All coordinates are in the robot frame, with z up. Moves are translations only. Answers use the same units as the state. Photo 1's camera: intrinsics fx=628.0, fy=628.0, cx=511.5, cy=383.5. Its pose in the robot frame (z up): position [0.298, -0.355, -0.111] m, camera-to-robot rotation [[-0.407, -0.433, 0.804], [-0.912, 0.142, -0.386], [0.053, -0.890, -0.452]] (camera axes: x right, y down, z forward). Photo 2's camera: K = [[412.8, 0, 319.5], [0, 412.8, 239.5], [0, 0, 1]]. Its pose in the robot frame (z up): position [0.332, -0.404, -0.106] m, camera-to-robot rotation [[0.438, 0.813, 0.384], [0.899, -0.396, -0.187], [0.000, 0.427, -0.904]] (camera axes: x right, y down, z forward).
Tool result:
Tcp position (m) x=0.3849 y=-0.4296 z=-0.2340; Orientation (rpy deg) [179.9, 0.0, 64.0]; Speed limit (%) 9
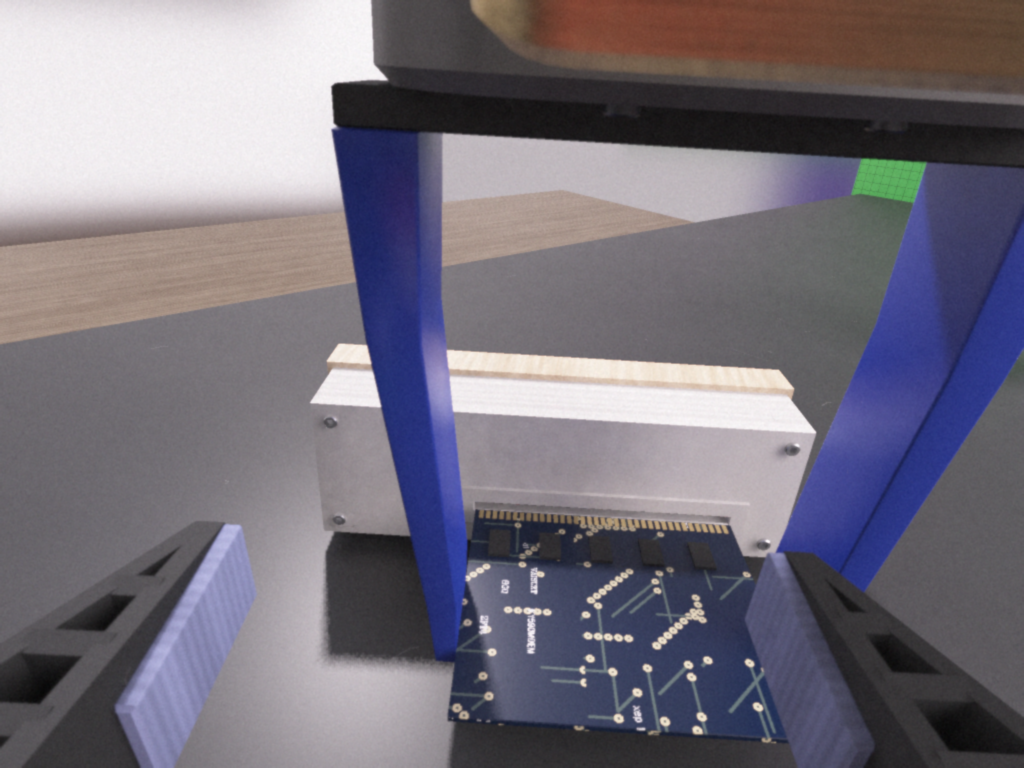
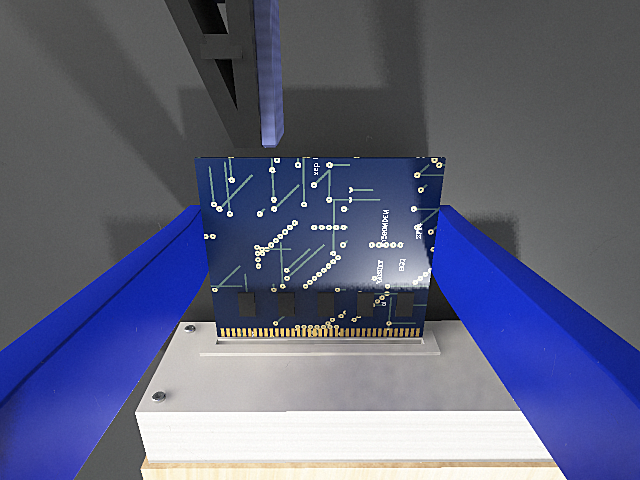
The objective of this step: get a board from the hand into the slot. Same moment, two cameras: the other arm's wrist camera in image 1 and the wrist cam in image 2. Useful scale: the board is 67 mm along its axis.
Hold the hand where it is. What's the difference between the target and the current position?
x=0.0000 y=0.0000 z=0.0000

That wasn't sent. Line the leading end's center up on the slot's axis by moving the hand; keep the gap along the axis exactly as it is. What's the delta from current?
x=0.0000 y=0.0000 z=0.0000
